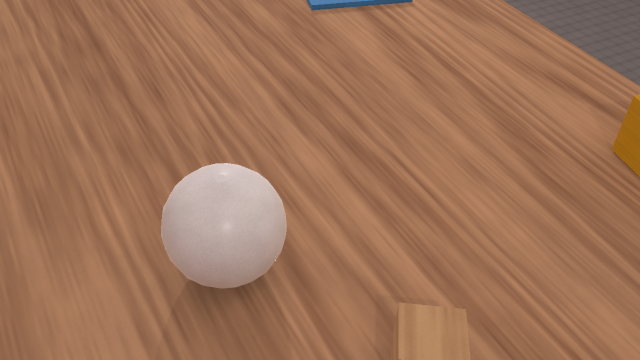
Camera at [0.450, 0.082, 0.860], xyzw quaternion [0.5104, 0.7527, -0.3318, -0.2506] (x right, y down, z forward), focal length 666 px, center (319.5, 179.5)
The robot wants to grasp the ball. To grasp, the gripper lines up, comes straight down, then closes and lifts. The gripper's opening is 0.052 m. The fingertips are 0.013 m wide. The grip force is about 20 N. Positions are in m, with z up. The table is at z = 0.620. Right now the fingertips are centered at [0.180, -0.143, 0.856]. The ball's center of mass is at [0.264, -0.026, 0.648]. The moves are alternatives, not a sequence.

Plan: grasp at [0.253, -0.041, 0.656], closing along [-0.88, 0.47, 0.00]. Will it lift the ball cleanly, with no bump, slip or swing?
No

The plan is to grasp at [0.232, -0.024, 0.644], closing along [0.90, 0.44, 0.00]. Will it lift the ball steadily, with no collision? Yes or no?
No
